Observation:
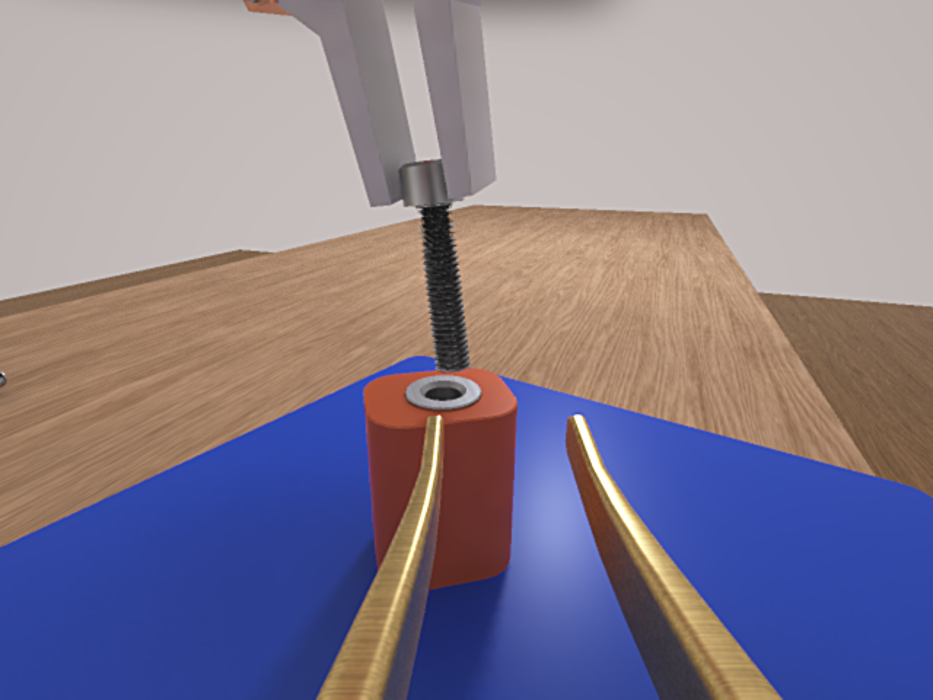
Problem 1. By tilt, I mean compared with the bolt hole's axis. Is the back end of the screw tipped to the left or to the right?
left

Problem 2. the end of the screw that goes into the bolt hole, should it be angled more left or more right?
left

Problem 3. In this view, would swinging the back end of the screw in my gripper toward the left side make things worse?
Yes

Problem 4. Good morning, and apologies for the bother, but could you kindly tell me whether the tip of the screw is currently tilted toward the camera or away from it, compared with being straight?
Toward

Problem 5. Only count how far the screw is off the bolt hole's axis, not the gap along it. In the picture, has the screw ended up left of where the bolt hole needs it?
No

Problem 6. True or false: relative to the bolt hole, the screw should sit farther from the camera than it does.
True

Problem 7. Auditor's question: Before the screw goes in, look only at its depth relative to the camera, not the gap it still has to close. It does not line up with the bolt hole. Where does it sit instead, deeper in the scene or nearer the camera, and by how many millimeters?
Nearer the camera, 4.2 mm

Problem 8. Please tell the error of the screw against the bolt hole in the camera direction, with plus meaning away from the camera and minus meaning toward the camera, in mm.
-4.2 mm
